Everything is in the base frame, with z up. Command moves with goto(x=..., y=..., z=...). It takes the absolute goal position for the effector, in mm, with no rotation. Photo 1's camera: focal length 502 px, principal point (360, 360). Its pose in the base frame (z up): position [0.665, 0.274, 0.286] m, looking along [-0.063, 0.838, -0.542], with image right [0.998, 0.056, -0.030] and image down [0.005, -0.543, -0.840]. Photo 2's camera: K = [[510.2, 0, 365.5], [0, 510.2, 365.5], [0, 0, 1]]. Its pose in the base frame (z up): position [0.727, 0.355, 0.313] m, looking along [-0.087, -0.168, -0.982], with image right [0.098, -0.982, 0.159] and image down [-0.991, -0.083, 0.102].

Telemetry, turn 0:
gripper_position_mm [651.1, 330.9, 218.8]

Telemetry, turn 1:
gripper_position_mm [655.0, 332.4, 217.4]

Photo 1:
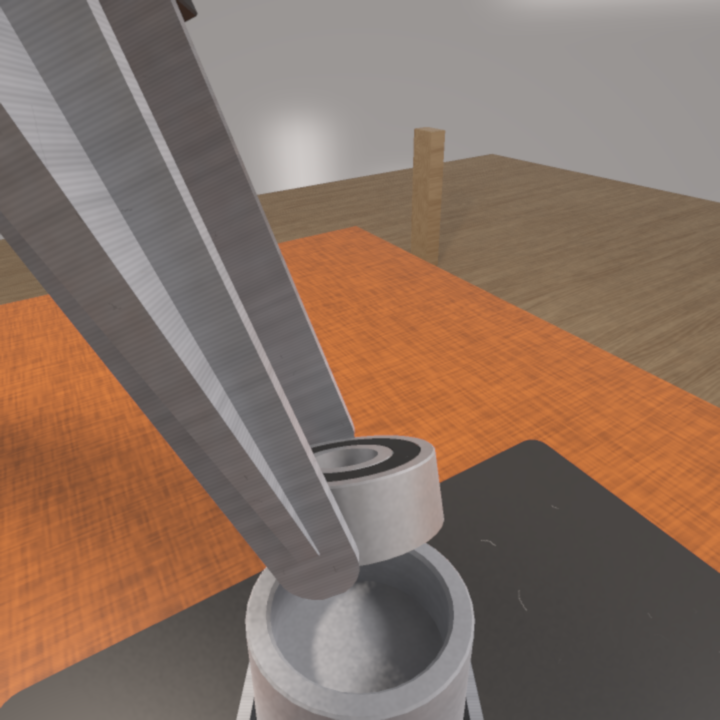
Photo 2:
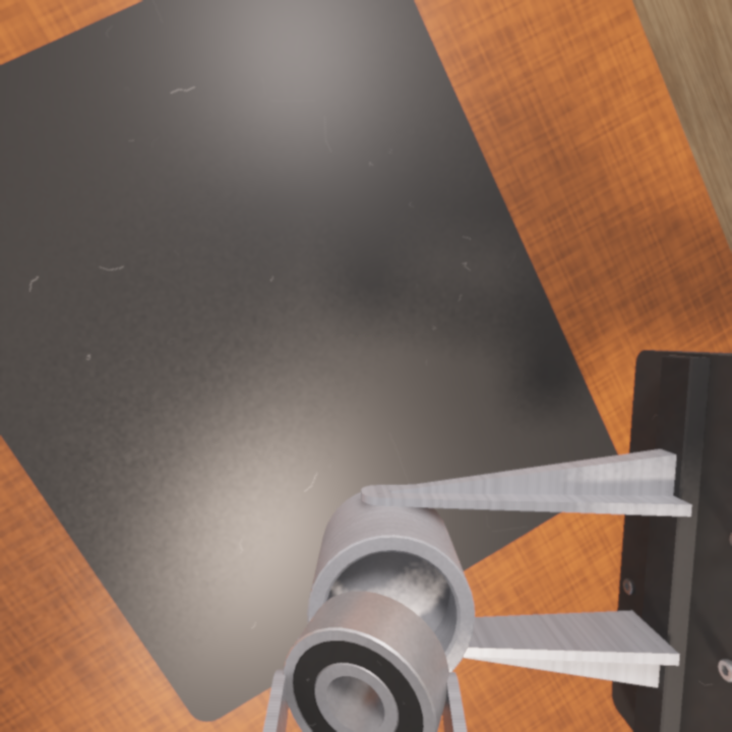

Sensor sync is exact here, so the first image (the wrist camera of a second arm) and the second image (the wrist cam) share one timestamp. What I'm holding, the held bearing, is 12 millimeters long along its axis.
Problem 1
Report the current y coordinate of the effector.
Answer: 332.4 mm

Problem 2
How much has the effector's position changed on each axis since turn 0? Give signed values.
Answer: [3.9, 1.5, -1.4]
